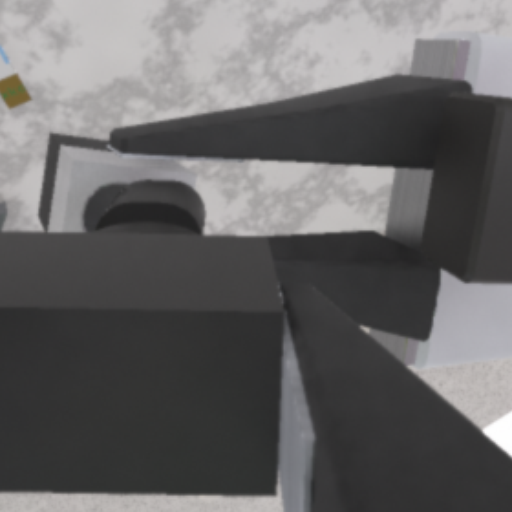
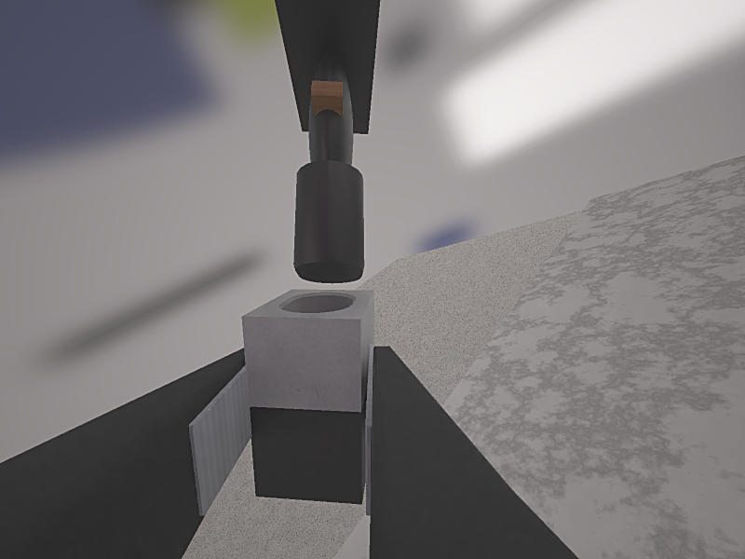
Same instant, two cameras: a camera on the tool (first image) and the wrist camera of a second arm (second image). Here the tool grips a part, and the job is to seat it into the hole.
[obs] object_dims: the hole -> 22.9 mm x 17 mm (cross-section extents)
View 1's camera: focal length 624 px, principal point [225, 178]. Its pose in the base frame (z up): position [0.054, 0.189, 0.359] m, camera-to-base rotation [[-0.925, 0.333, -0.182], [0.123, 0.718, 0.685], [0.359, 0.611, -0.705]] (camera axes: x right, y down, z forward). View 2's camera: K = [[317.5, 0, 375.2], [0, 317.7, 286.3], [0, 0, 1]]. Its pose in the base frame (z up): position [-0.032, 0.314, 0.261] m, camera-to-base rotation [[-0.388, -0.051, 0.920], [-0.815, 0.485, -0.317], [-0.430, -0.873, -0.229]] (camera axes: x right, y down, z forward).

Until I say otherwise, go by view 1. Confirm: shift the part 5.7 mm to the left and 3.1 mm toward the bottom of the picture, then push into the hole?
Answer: No. Tilt the part's back end 22.0 degrees to the right, pivoting on its tip. Turn it 10.0 degrees clockwise, as seen from its back end. Then make that move, and guide it straight in.
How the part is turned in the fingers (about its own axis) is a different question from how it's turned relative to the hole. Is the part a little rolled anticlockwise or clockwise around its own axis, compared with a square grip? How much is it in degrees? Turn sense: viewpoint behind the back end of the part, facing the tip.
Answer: 0.8 degrees clockwise
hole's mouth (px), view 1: [129, 218]
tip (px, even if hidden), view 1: [159, 211]
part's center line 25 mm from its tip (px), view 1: [147, 243]
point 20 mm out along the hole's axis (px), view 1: [150, 241]
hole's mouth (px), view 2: [319, 301]
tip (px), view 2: [330, 274]
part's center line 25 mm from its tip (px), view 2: [331, 180]
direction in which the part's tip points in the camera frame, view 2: [0.02, 0.98, -0.20]
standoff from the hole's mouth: 8.0 mm
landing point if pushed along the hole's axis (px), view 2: [330, 305]
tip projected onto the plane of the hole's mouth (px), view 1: [151, 203]
